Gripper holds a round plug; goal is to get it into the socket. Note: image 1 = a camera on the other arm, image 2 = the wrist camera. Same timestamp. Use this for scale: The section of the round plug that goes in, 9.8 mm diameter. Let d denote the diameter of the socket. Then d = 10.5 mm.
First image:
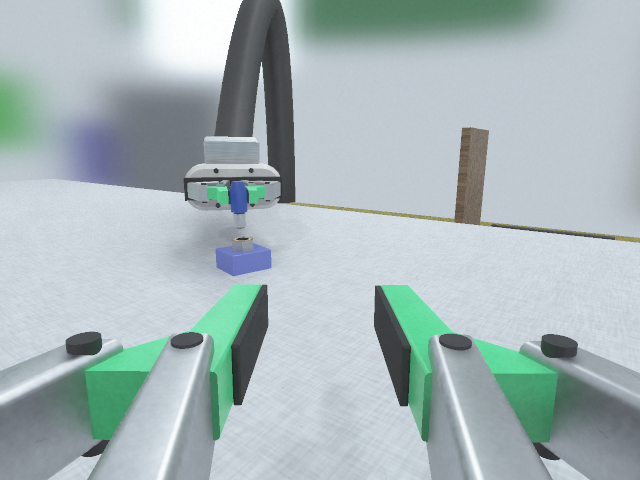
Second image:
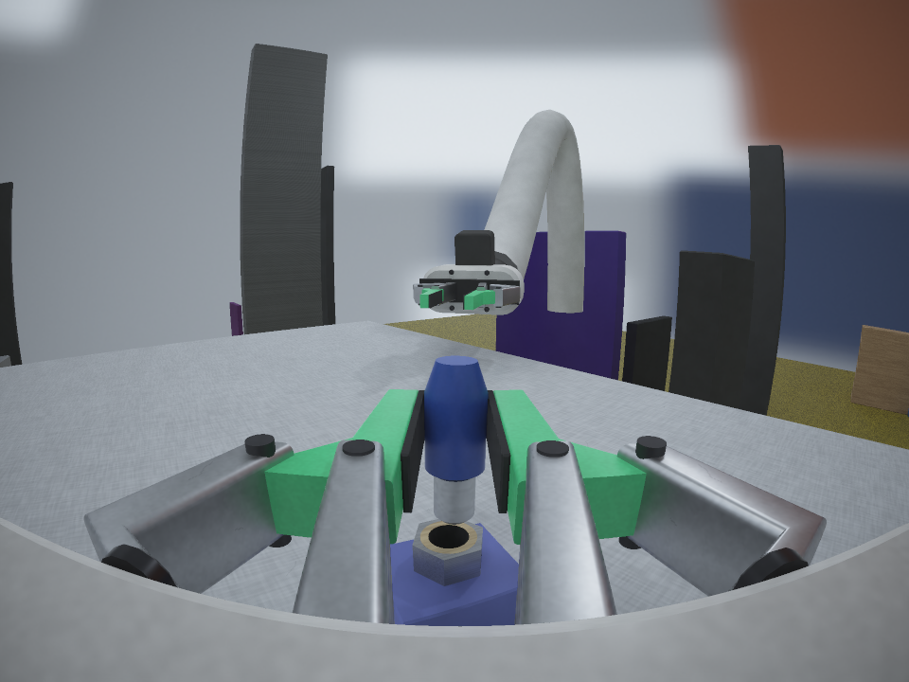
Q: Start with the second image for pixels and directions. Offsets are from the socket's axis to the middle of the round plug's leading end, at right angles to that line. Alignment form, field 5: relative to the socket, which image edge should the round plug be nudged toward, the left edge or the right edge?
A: Left edge
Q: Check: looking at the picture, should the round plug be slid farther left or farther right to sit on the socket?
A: Farther left
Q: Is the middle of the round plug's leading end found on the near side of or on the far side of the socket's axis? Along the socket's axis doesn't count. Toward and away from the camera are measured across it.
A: Near side
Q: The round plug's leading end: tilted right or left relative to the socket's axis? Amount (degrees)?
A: Left, 1°
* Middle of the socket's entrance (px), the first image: [242, 239]
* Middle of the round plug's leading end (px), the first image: [240, 228]
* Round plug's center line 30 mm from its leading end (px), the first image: [238, 192]
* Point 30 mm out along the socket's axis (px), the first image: [241, 203]
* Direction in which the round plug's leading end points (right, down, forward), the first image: [0.00, 0.97, 0.24]
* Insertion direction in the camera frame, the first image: [0.00, 0.97, 0.22]
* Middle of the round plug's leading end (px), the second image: [454, 516]
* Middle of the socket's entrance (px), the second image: [448, 536]
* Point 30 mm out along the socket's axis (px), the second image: [448, 431]
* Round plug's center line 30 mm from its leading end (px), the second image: [456, 399]
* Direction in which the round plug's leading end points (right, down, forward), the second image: [-0.01, 0.98, 0.18]
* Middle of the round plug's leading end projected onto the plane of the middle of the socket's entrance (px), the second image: [453, 544]
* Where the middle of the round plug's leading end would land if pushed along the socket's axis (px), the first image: [240, 238]
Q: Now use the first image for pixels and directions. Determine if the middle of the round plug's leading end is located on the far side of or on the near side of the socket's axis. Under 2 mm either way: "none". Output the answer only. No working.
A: Far side
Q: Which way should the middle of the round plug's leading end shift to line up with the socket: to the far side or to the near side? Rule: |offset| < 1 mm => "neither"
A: Near side
